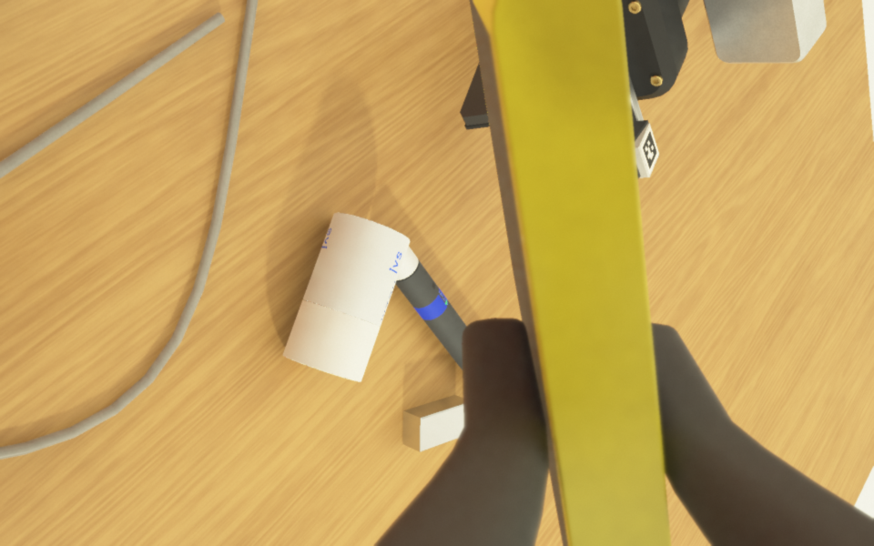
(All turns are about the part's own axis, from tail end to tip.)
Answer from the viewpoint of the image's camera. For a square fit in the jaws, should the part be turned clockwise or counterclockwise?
clockwise
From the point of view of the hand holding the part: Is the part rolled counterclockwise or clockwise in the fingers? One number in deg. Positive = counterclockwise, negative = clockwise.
+11.6
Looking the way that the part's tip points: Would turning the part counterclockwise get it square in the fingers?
no
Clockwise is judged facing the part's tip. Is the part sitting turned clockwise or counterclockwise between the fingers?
clockwise
